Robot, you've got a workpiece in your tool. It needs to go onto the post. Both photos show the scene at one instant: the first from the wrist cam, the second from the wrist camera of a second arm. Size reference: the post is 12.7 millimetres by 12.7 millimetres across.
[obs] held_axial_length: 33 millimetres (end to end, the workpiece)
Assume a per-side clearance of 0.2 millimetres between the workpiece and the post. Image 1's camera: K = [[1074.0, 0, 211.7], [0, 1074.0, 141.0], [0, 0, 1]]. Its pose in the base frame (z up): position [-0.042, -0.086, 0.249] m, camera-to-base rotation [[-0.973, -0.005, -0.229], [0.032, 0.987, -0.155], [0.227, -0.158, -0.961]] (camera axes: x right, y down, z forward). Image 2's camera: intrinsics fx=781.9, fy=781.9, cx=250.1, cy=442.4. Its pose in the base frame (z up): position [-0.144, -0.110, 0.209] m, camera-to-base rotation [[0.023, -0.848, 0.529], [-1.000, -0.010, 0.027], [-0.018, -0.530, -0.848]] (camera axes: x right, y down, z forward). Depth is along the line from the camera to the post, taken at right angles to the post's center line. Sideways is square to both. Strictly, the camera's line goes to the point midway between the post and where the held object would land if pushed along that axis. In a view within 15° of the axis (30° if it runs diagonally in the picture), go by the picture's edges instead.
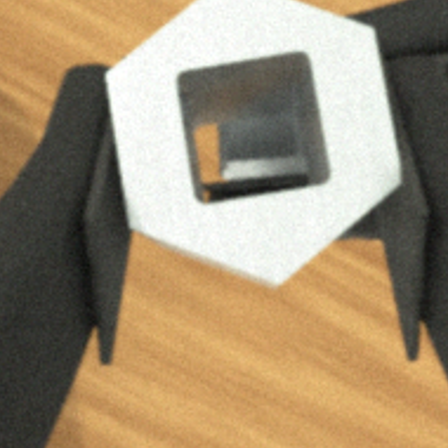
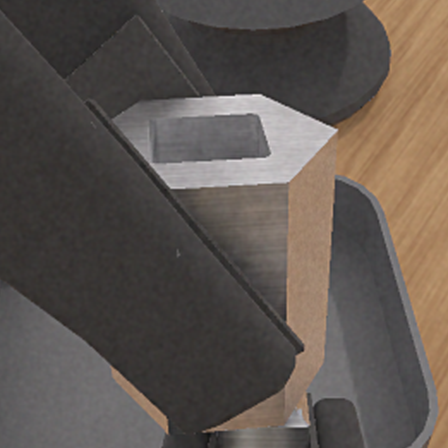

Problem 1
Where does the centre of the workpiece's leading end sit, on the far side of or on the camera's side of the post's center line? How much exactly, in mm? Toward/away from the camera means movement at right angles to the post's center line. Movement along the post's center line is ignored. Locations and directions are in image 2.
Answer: 0.5 mm to the far side

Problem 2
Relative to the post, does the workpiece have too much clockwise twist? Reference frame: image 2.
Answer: No.

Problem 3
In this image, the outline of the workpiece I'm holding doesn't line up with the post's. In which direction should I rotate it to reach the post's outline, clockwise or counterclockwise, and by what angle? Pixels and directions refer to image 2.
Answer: Clockwise, 7°.

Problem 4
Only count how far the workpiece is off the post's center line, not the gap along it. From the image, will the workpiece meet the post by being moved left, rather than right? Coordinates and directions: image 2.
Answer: No

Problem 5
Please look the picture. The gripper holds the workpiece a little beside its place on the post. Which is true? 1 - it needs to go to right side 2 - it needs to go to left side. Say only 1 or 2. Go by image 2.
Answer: 1

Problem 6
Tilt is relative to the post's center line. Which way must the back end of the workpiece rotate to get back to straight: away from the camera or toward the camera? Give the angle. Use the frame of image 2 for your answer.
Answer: Away from the camera, 14°

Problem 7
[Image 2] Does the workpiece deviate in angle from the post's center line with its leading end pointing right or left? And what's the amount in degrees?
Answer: 1° right

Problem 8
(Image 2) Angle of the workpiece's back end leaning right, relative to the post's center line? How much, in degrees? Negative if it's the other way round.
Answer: -1
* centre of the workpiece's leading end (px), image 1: [253, 170]
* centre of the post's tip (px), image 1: [260, 125]
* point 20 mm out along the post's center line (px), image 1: [216, 97]
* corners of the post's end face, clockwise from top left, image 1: [219, 89], [298, 80], [303, 162], [223, 168]
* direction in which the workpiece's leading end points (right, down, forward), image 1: [0.04, 0.15, 0.99]
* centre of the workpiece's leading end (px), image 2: [219, 371]
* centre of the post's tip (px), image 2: [263, 395]
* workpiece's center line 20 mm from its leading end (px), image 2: [212, 242]
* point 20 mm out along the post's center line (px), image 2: [264, 255]
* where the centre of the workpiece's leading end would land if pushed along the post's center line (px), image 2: [219, 394]
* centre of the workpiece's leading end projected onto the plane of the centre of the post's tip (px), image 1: [260, 173]

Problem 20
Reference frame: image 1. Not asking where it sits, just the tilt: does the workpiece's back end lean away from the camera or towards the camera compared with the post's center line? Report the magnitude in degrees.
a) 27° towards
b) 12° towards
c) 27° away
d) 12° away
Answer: b

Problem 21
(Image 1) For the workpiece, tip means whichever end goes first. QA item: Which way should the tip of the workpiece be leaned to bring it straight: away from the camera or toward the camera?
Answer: The tip should be leaned 12° toward the camera.
